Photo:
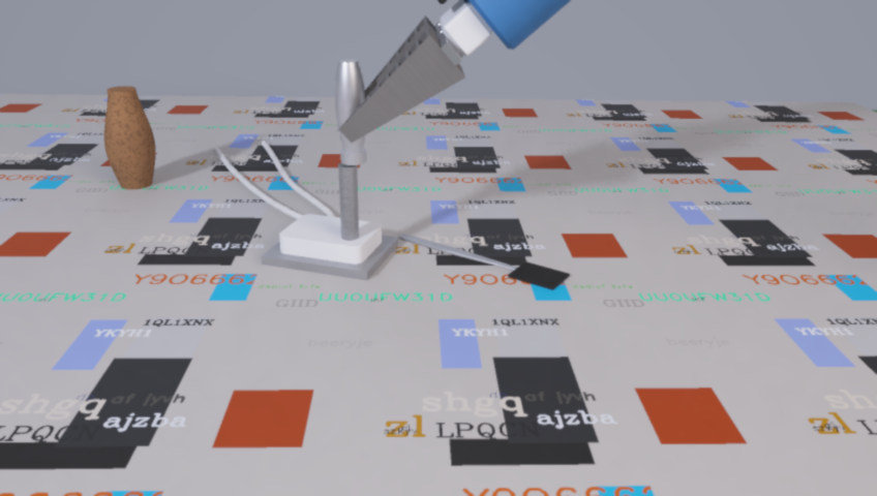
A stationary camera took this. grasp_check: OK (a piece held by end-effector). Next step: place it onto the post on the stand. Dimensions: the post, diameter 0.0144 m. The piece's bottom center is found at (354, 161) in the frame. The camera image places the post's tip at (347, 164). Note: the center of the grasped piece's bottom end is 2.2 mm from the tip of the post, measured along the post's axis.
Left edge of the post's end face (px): (338, 164)
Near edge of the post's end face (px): (347, 167)
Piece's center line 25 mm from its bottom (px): (352, 130)
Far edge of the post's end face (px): (347, 161)
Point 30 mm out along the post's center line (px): (346, 126)
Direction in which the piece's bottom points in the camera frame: [0.01, 0.91, 0.43]
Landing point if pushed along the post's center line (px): (354, 164)
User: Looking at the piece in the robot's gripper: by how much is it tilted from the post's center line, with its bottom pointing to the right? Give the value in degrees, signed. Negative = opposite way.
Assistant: 1
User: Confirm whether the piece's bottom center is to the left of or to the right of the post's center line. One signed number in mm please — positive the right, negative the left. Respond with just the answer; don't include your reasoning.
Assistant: 4.9
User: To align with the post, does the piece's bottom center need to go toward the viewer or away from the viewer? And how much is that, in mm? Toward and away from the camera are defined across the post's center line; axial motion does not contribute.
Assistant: Hard to tell from this view: probably between 3.0 mm toward and 8.0 mm away. I'd look again from closer, or from another side.
